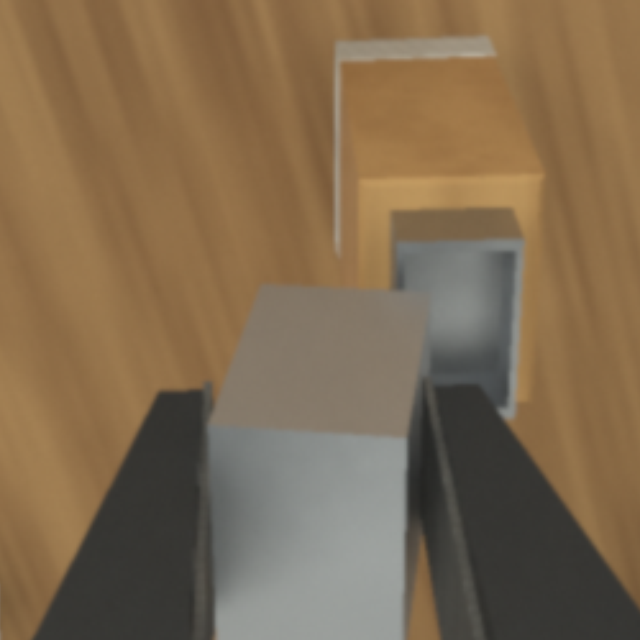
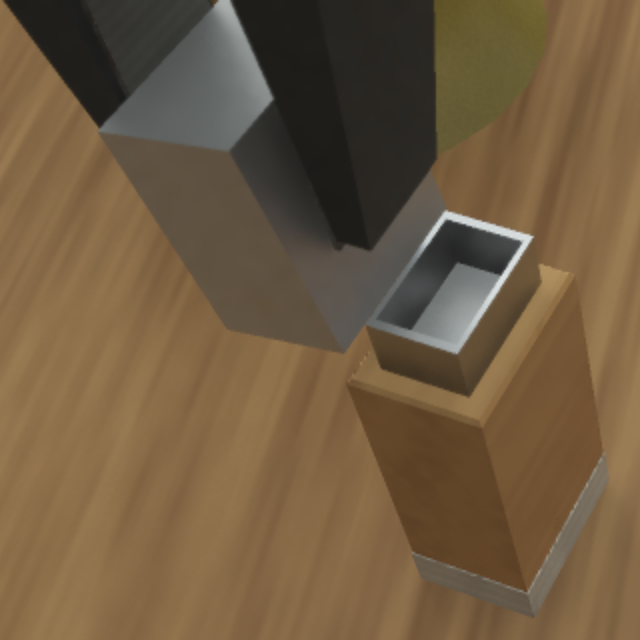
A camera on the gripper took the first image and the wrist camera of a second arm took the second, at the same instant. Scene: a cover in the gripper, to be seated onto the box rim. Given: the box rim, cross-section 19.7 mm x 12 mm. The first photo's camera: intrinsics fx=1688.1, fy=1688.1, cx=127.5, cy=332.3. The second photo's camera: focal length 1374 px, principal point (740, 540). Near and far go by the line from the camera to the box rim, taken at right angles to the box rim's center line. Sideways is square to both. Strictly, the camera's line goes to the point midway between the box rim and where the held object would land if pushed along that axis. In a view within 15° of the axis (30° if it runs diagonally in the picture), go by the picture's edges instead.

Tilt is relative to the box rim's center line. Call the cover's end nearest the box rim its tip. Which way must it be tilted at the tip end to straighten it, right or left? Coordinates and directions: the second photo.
left

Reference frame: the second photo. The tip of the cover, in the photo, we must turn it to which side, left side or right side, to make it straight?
left

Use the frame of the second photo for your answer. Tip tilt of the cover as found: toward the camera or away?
As found, the tip is tilted 7° toward the camera.

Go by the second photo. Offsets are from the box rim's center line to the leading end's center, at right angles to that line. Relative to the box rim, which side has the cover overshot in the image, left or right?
Left

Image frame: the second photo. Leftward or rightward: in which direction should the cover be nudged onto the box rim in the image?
Rightward
